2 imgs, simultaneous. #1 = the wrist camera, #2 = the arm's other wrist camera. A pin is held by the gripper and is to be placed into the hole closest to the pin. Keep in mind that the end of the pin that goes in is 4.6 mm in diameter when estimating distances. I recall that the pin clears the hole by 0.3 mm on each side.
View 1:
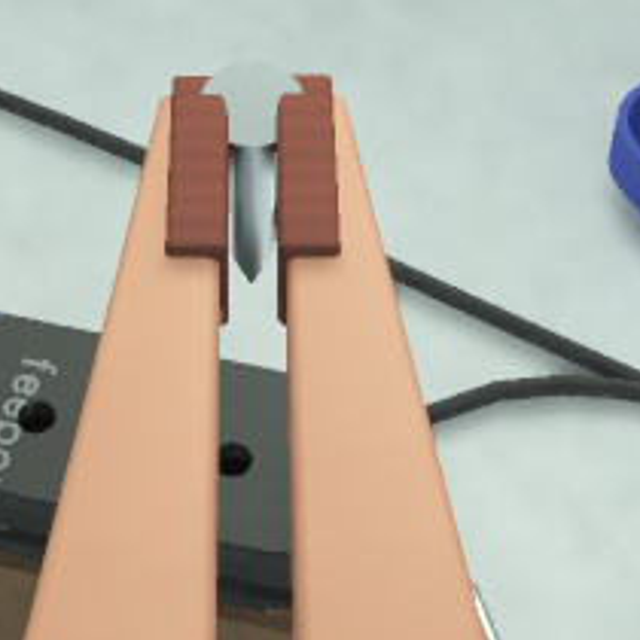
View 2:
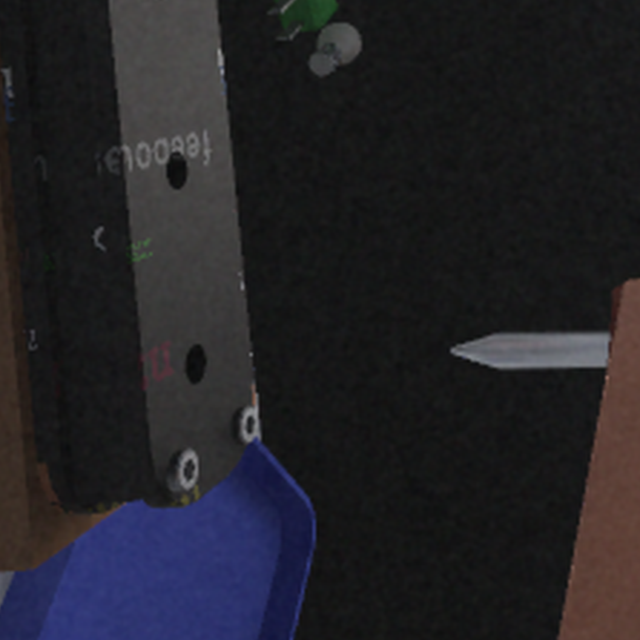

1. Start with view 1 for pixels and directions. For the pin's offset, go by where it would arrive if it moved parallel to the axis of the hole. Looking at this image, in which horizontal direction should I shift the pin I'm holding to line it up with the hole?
To the left.
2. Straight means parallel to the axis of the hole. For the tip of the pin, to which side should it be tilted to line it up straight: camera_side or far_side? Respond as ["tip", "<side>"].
["tip", "camera_side"]
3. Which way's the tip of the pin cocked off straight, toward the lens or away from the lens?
Away
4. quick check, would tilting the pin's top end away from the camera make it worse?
no
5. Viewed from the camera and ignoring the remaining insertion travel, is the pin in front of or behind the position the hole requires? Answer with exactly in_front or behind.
behind
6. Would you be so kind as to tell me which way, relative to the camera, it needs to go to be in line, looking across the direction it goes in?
Toward the camera
